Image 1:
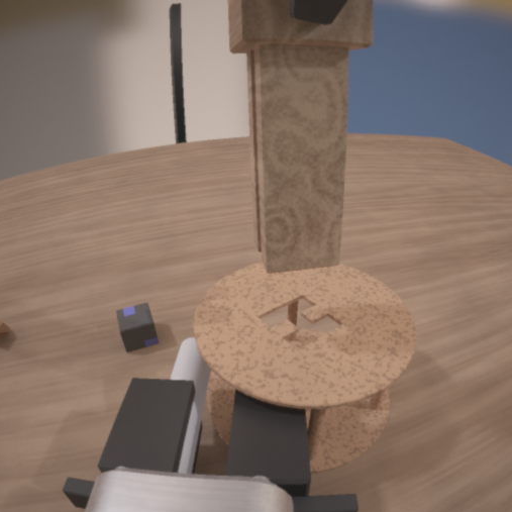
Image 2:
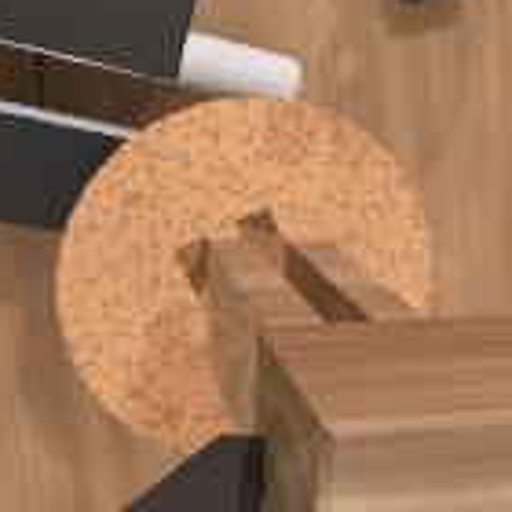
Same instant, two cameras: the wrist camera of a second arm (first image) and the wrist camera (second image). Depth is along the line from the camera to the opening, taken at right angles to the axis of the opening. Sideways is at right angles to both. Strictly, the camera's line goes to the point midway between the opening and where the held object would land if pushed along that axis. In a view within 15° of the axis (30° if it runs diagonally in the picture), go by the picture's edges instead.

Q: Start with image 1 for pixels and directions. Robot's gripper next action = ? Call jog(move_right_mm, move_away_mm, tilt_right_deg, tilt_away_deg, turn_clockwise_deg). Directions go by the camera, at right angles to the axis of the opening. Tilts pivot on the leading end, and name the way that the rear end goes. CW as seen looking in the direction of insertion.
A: jog(3.5, 0.6, 2, -3, -27)
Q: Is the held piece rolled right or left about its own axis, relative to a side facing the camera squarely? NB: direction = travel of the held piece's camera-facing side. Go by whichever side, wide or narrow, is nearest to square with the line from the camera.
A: Right
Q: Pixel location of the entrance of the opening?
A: [300, 320]
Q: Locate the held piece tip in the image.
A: [294, 254]
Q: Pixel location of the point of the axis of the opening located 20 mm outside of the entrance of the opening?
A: [303, 275]
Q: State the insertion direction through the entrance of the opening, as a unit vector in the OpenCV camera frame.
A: [-0.02, 0.79, 0.61]
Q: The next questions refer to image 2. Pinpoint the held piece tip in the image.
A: [264, 295]
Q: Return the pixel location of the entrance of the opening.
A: [242, 272]
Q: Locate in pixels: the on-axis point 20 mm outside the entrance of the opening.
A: [255, 300]
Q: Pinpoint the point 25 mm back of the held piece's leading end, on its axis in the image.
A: [296, 337]
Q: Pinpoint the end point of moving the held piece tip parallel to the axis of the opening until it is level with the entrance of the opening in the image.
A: [245, 257]
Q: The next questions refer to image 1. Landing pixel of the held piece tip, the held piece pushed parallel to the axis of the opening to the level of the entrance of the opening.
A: [290, 320]
